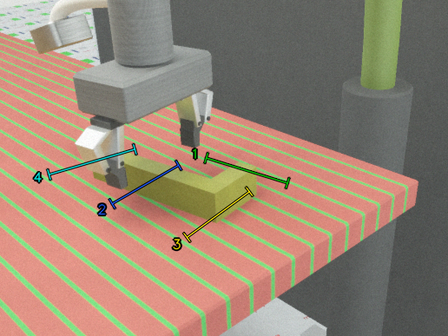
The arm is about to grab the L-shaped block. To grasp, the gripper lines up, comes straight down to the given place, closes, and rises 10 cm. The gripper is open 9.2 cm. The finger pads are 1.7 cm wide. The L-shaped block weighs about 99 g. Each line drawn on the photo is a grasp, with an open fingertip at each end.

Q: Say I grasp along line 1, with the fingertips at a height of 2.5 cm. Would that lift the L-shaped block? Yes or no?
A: Yes
